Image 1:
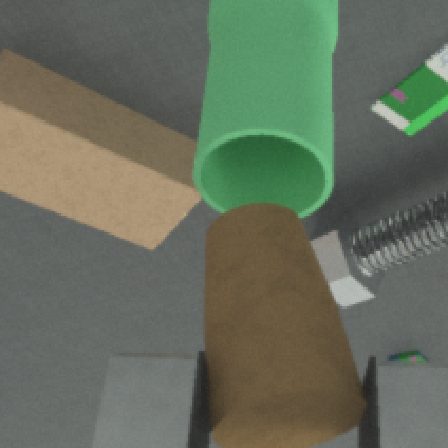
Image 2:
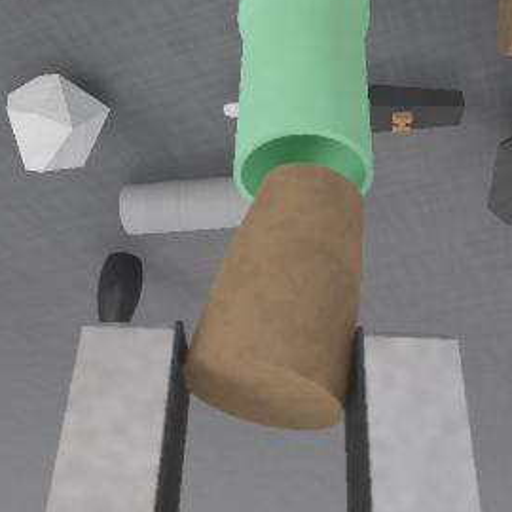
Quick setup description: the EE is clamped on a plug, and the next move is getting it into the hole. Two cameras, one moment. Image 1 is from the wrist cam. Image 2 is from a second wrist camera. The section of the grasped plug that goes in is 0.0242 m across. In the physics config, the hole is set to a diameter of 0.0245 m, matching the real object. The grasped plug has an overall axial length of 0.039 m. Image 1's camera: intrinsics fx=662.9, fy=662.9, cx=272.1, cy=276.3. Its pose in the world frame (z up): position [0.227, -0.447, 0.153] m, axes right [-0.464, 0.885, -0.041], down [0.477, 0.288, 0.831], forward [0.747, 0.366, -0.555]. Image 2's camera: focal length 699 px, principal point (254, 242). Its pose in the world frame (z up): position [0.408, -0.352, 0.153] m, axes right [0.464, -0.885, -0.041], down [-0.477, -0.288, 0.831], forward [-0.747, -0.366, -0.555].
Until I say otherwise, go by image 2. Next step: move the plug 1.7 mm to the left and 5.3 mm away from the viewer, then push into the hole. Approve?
Not yet. Swing the plug's rear end 12° to the right, pivoting on its leading end. Then make that move, and slide it straight in.
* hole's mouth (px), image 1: (263, 180)
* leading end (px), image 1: (254, 234)
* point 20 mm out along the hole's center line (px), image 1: (257, 264)
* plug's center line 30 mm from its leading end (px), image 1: (281, 373)
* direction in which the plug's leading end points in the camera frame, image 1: [-0.17, -0.82, 0.55]
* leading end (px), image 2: (312, 197)
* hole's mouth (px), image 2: (303, 176)
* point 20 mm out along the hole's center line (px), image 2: (302, 263)
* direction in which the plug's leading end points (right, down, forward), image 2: [0.25, -0.81, 0.54]
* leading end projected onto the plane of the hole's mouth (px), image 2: (311, 159)
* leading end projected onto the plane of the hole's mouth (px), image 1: (256, 198)
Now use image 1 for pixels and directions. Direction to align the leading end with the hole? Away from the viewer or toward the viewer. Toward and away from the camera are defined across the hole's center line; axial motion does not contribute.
toward
